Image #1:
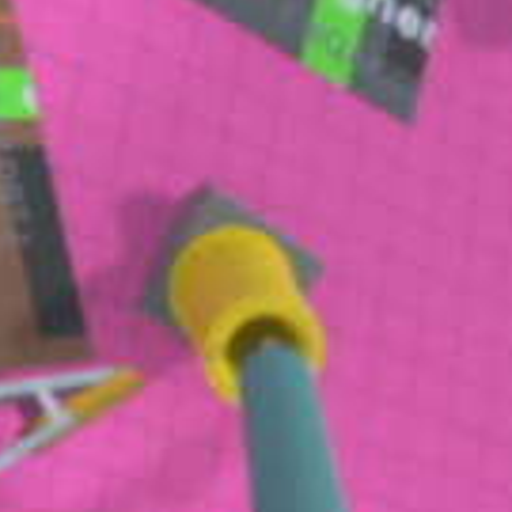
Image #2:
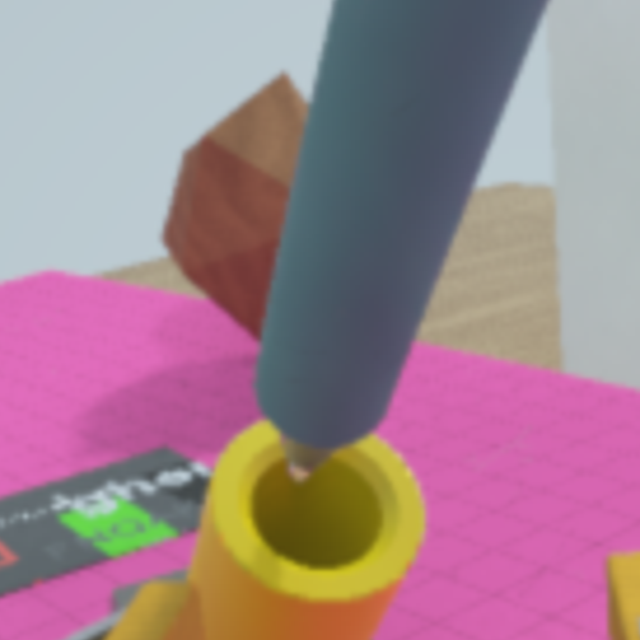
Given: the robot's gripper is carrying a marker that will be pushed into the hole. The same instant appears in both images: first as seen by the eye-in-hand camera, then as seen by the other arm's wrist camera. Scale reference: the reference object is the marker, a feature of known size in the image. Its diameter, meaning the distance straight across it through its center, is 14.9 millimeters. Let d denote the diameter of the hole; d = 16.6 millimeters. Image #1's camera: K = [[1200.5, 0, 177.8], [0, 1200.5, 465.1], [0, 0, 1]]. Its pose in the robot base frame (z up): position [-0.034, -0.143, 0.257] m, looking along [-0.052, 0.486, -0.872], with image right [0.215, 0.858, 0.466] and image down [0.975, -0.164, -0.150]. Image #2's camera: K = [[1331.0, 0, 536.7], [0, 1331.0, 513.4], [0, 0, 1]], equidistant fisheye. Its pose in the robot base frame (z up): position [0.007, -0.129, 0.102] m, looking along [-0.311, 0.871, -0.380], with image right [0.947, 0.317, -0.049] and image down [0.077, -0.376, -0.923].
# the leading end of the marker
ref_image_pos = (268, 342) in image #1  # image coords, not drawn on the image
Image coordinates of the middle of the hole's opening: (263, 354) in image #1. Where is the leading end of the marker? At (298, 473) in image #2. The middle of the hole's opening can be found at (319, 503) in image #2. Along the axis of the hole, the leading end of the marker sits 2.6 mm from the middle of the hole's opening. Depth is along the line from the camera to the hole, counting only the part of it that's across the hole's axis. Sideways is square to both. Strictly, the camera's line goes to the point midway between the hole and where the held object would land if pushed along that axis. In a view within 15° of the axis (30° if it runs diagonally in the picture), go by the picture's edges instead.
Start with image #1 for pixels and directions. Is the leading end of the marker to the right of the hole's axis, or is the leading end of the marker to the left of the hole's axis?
right
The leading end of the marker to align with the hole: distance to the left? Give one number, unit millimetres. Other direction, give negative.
2
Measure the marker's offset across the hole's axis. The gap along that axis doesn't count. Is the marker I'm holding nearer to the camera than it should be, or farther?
It's nearer than it should be.
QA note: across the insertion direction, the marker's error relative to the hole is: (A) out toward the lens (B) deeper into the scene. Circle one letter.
A
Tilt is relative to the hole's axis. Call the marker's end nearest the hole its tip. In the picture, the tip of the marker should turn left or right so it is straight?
left
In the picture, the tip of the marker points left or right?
right
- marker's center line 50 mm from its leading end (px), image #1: (287, 450)
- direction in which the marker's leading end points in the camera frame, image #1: [0.00, -0.47, 0.89]
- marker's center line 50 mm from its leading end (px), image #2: (371, 217)
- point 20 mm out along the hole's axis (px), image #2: (356, 407)
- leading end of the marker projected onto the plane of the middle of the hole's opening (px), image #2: (294, 484)
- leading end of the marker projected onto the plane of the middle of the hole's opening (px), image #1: (265, 338)
